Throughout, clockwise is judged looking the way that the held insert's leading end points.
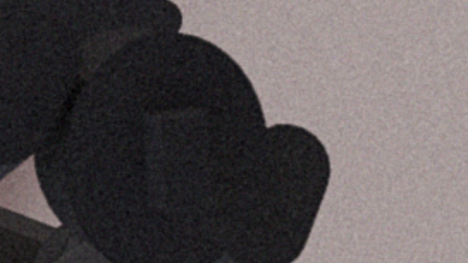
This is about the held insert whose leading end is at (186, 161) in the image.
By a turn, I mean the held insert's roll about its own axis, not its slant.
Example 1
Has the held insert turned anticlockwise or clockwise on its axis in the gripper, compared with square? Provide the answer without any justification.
clockwise
